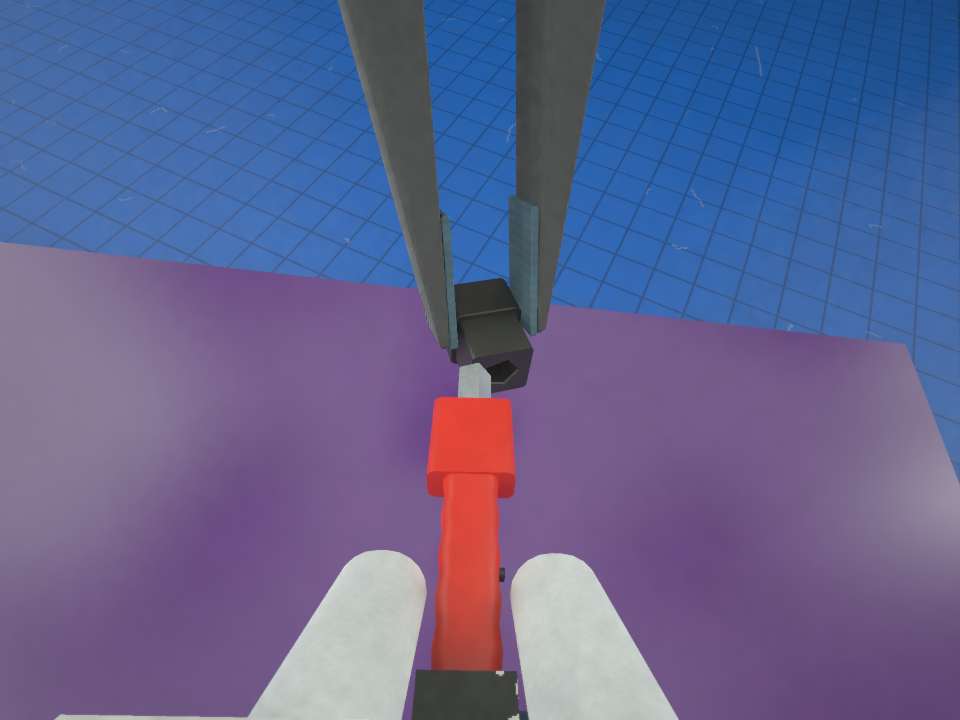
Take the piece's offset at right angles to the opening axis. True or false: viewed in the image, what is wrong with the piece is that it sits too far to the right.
False
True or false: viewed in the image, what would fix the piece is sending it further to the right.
True
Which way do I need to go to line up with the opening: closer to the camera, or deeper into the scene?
Deeper into the scene.
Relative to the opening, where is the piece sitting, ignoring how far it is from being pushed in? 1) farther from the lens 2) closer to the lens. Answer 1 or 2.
2
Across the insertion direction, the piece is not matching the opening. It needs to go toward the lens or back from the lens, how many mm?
Back from the lens, 8.0 mm.
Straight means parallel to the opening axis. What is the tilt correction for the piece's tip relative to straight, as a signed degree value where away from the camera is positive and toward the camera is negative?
-14°
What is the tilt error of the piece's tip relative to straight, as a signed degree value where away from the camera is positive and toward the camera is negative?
+14°
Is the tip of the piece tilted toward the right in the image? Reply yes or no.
yes
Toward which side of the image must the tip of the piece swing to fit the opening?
Left
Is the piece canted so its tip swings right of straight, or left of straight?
Right
